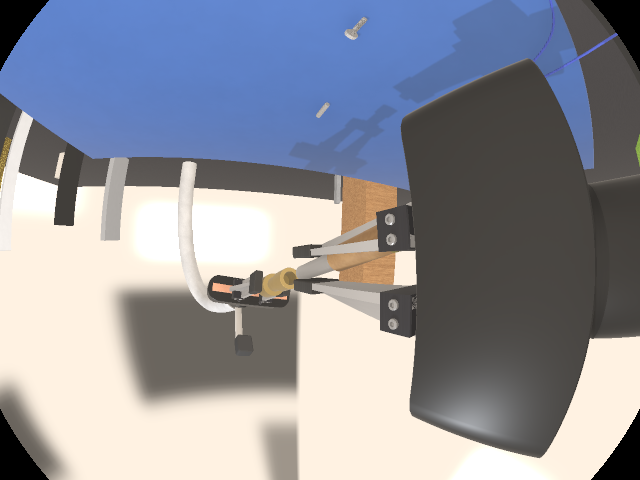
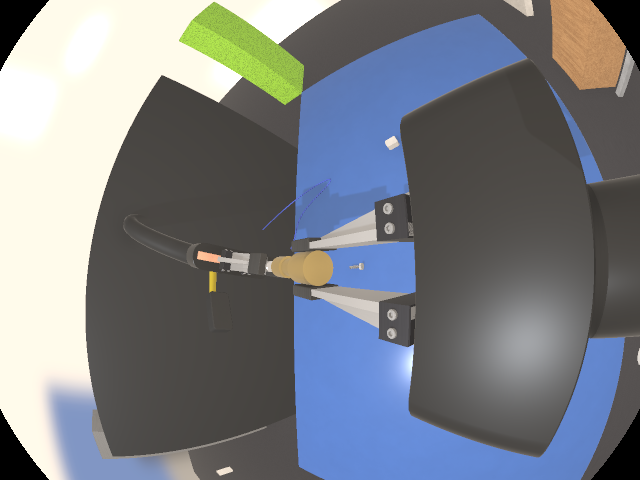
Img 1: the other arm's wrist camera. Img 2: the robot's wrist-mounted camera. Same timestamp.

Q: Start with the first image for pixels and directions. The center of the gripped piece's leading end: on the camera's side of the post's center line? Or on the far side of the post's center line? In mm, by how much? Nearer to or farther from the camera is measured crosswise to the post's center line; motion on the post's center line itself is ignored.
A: far side, 0.2 mm
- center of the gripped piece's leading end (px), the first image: (290, 278)
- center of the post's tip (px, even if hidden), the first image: (302, 273)
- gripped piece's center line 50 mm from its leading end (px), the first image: (272, 284)
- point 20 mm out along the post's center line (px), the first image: (292, 277)
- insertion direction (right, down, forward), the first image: [0.50, -0.30, -0.81]
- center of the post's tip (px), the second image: (271, 266)
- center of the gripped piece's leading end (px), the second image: (280, 266)
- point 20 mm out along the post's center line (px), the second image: (278, 266)
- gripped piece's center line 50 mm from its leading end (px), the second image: (304, 267)
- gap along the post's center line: 25.5 mm
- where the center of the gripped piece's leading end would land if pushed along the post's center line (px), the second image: (271, 266)
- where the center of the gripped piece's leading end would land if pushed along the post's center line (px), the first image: (302, 273)
